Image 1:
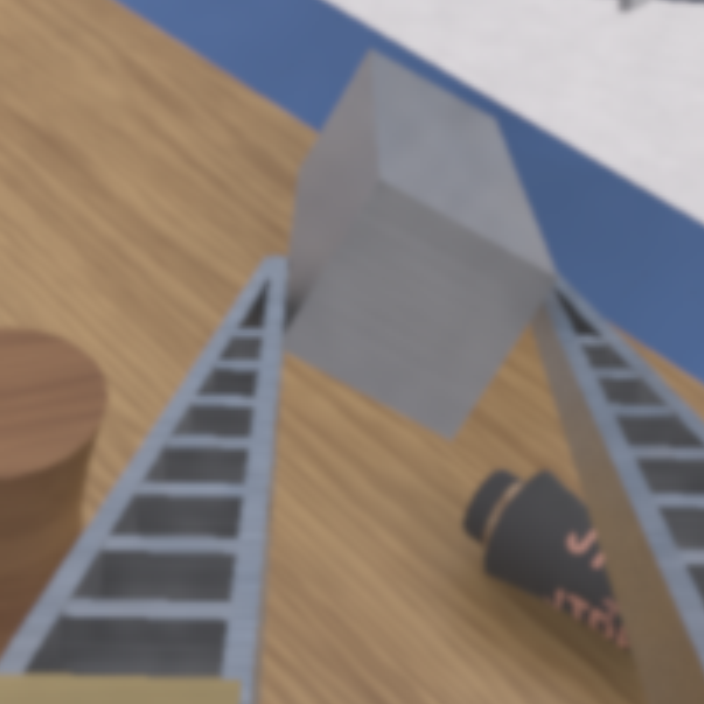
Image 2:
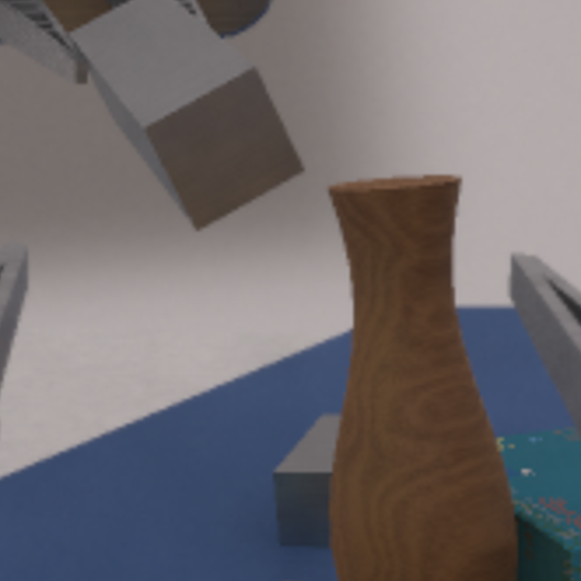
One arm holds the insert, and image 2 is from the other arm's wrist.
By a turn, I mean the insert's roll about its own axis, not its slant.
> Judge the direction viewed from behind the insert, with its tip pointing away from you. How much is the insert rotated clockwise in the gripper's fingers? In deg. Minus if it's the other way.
28

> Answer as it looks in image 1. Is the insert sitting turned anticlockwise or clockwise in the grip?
clockwise

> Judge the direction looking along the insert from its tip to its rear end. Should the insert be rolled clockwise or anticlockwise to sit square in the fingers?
clockwise
